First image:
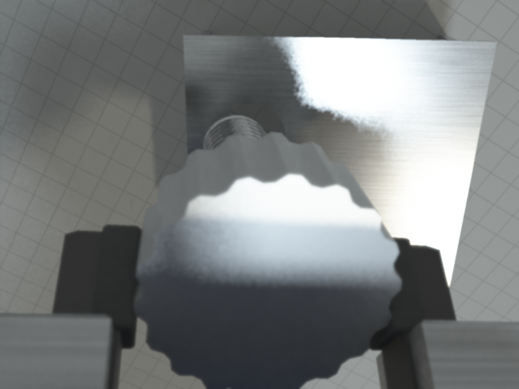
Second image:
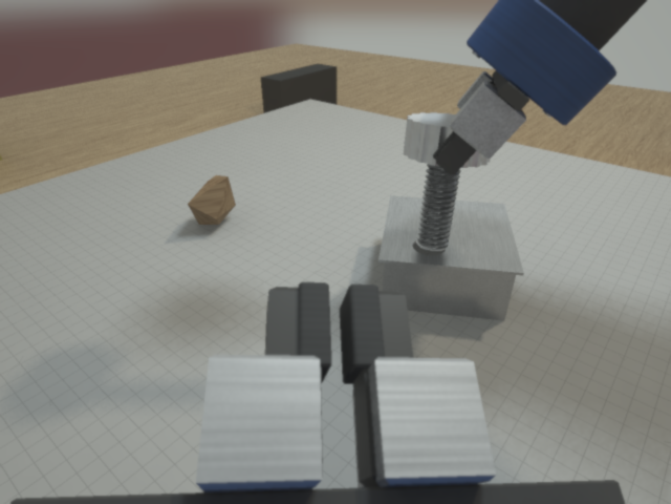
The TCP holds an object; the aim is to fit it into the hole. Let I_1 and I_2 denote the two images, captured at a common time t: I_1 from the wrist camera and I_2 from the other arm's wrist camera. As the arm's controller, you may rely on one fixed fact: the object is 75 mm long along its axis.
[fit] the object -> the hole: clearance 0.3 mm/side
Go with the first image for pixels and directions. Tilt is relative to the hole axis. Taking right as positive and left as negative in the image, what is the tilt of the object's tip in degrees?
-7.8°

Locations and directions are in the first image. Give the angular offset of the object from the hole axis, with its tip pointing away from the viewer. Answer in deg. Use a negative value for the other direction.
-1.4

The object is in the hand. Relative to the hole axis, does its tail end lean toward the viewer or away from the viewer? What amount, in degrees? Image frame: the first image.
Away, 1.4 degrees

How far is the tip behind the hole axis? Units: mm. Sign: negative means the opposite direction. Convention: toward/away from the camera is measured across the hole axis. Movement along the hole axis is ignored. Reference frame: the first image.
1.7
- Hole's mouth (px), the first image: (252, 136)
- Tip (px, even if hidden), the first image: (235, 145)
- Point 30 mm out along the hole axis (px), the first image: (249, 173)
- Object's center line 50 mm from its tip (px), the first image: (254, 228)
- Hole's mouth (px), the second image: (429, 246)
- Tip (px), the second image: (431, 244)
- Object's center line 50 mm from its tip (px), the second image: (444, 164)
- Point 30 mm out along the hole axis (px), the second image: (434, 203)
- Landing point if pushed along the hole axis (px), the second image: (431, 250)
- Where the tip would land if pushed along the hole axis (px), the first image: (236, 140)

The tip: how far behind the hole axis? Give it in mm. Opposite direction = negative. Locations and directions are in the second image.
-4.8
